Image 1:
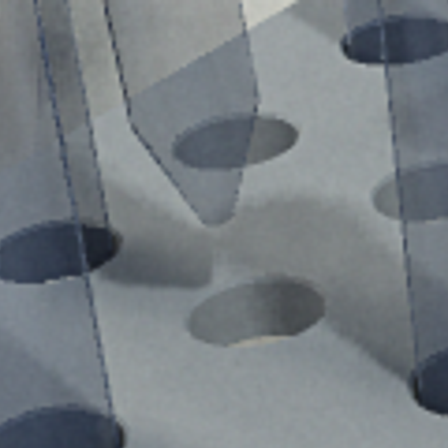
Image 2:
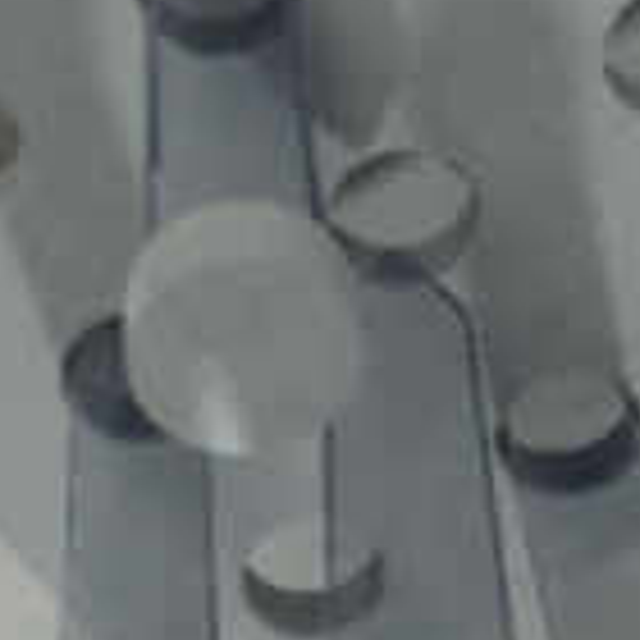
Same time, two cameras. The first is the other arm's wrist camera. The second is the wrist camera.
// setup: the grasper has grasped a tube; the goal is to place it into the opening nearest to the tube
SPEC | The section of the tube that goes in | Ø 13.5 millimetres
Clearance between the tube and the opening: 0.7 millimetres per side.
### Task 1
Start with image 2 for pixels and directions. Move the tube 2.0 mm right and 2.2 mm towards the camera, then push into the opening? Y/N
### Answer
No. That move goes the wrong way. Swing the tube's tail end 3° right, pivoting on its tip. Shift the tube 2.0 mm right and 2.2 mm away from the camera. Then slide it straight in.
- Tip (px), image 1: [217, 217]
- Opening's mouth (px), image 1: [255, 310]
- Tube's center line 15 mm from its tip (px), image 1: [189, 84]
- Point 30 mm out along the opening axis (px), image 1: [216, 40]
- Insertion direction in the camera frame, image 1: [0.16, 0.77, 0.62]
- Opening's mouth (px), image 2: [404, 220]
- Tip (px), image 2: [390, 264]
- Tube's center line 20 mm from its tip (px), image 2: [400, 394]
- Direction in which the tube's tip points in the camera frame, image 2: [0.00, -0.44, 0.90]
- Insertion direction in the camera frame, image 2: [-0.05, -0.44, 0.90]
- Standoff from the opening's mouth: 10.5 mm
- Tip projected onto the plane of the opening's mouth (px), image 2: [379, 204]
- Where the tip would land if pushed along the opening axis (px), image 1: [230, 308]
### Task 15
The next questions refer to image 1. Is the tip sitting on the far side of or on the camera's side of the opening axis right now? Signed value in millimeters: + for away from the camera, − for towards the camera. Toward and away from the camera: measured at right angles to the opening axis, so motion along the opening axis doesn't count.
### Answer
1.4
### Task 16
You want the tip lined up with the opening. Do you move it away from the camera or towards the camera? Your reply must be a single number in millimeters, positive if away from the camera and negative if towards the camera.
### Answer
-1.4
